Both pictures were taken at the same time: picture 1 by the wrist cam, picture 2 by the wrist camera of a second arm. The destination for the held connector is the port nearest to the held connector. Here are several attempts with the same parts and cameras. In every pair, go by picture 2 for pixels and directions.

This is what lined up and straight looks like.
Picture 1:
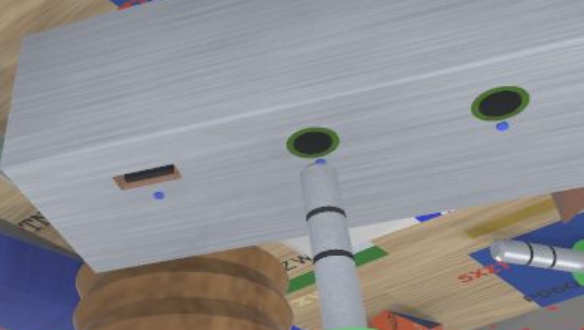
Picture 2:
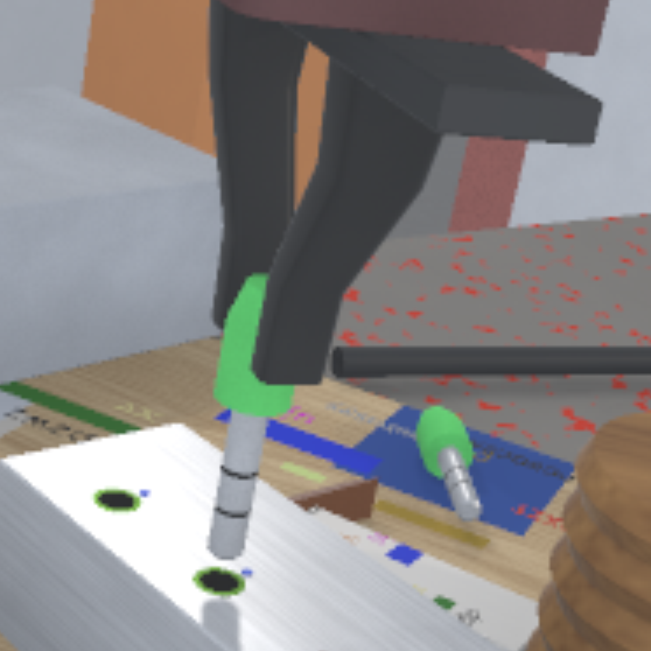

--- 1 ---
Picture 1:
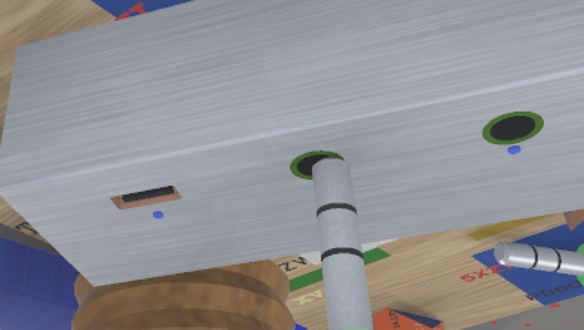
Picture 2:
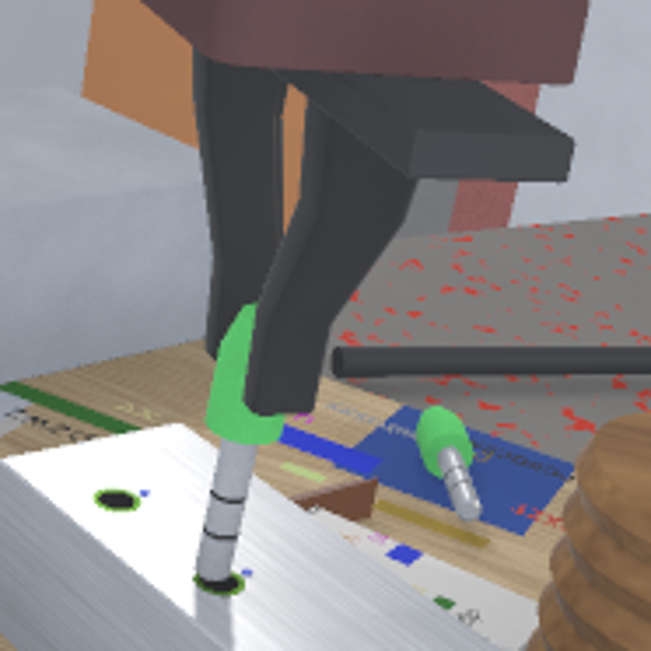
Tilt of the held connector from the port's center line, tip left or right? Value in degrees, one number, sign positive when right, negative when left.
-1.7
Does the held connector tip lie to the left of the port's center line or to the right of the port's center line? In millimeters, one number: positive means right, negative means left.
-1.6
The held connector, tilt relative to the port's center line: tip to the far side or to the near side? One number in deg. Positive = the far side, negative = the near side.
2.2
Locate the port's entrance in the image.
(219, 581)
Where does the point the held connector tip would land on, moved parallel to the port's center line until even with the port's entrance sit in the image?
(211, 575)
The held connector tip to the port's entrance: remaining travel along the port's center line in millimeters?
0.3 mm

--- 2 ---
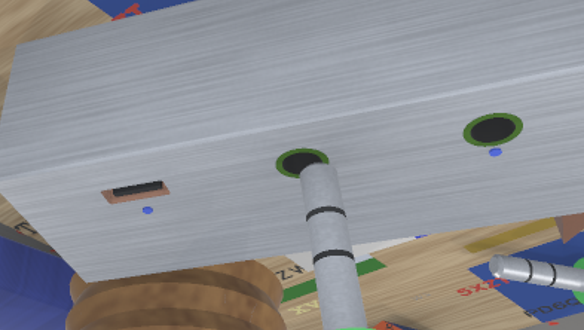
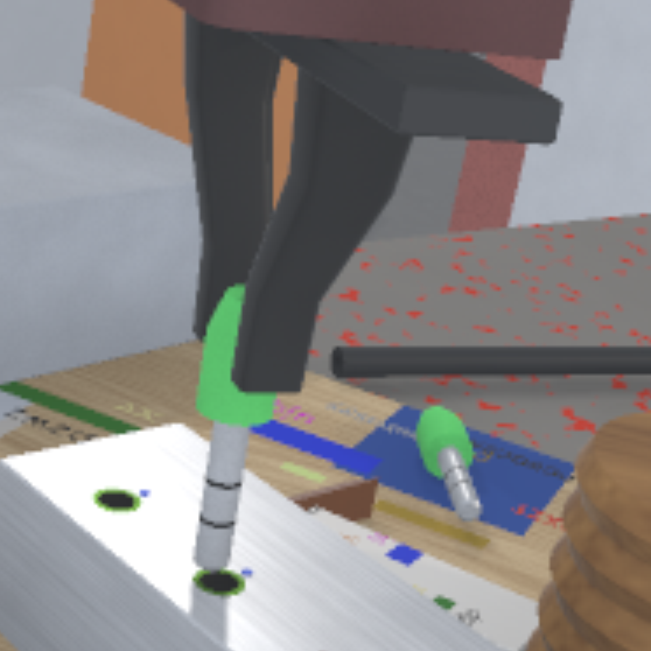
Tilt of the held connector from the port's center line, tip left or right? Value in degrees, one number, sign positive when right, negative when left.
1.2
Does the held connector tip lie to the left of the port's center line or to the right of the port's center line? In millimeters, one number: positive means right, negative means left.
-2.0
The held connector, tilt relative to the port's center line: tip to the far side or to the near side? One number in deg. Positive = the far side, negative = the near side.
-1.3
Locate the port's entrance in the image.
(219, 581)
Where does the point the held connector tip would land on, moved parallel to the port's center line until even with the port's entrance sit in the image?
(208, 575)
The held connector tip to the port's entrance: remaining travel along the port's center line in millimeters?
2.1 mm

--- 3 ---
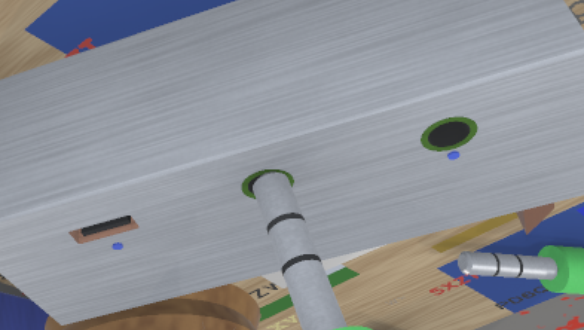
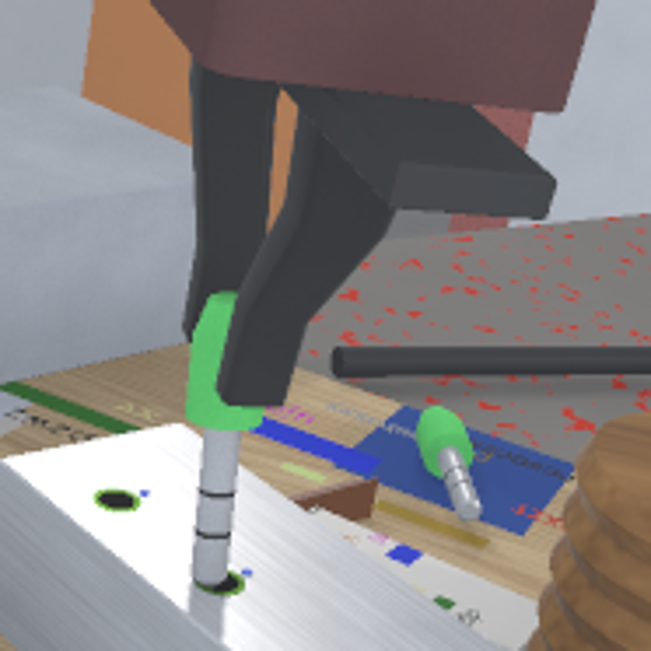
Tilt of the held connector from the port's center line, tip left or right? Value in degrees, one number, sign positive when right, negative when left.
4.3
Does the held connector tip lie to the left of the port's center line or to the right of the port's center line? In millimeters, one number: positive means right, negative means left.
-2.0
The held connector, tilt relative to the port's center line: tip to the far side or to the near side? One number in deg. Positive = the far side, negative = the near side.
-6.1
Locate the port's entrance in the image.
(219, 581)
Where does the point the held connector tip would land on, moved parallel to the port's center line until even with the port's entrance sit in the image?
(207, 582)
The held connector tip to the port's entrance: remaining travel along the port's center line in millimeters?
0.4 mm

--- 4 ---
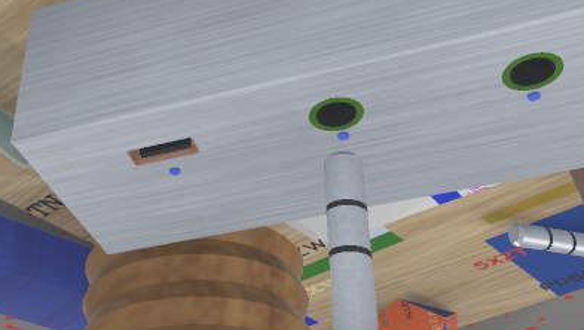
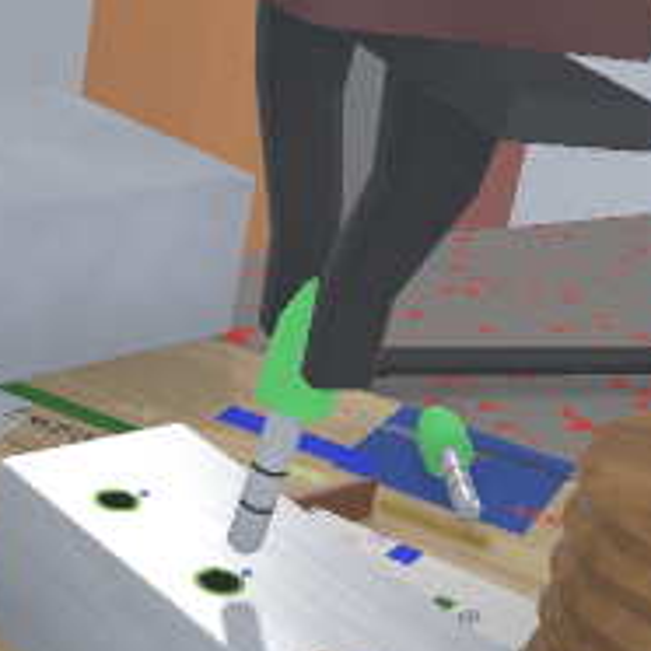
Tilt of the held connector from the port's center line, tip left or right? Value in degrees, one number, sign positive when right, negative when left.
-7.5
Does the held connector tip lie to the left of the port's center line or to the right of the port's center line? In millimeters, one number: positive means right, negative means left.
2.8
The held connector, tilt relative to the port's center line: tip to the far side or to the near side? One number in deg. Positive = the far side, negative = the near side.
2.2
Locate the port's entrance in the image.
(219, 581)
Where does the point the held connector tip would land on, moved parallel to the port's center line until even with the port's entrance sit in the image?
(236, 579)
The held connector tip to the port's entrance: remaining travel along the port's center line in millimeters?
6.6 mm
